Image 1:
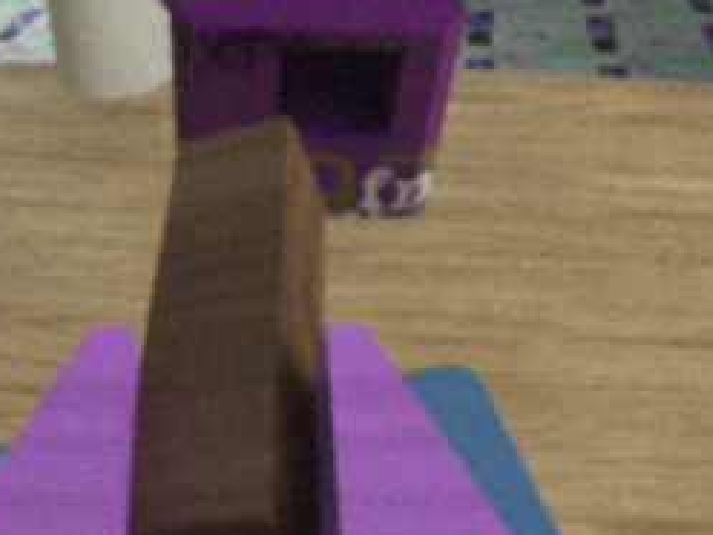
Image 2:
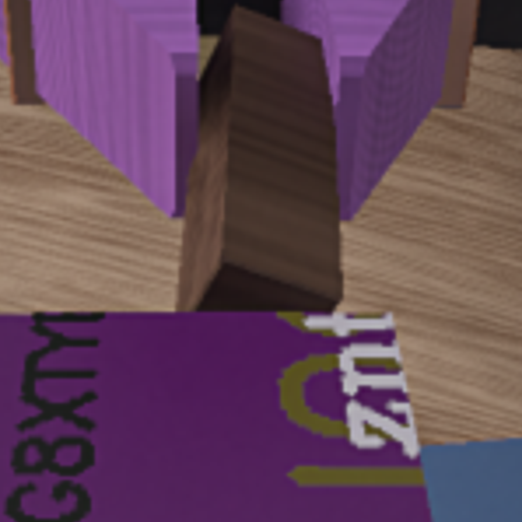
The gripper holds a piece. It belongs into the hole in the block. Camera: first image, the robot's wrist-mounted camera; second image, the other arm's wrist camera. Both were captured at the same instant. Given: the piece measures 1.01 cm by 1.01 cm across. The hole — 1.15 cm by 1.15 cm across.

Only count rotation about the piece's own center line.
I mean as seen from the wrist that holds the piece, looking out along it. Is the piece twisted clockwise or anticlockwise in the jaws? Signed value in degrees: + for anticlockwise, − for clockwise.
21
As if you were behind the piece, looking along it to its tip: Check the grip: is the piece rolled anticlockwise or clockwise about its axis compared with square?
Anticlockwise
